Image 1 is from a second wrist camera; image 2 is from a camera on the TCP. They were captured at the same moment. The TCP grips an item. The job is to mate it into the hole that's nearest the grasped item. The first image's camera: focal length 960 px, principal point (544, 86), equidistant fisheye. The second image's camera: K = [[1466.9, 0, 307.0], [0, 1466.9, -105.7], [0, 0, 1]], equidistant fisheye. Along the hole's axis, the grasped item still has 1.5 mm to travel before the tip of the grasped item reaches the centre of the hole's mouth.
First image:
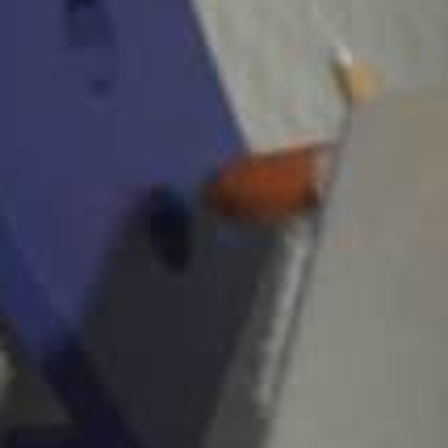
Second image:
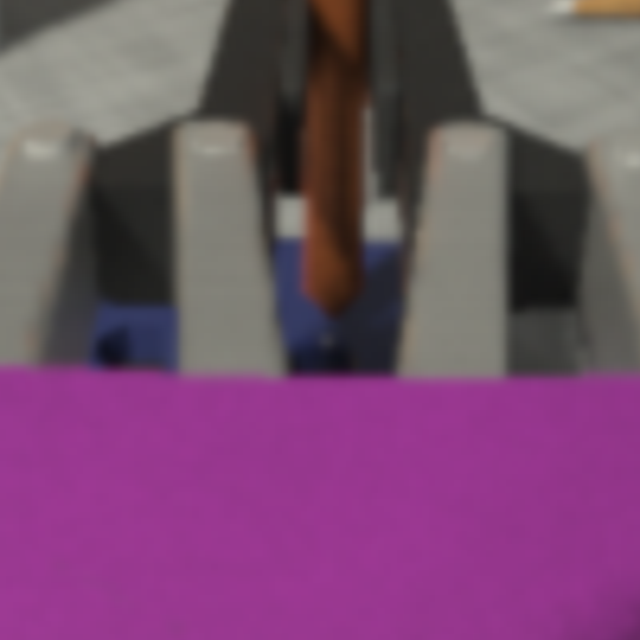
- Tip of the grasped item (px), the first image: (206, 196)
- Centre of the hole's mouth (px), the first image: (171, 226)
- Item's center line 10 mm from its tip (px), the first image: (282, 183)
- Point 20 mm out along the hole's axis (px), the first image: (335, 196)
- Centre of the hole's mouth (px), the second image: (317, 361)
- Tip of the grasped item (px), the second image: (333, 315)
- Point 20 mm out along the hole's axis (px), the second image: (316, 230)
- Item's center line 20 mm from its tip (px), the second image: (336, 185)
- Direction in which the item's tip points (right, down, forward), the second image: [-0.01, 0.93, 0.36]
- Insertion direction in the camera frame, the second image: [0.01, 0.93, 0.36]
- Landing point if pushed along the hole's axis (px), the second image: (333, 324)
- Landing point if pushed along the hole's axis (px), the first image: (195, 198)
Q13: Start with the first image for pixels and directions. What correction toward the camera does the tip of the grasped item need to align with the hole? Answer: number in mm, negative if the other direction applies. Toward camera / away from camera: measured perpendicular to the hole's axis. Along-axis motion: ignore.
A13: 7.4
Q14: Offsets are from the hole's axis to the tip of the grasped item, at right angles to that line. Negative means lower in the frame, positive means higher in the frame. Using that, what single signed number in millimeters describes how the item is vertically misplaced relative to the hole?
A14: +2.6 mm
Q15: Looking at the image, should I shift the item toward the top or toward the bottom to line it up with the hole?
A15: Shift it toward the bottom of the image.
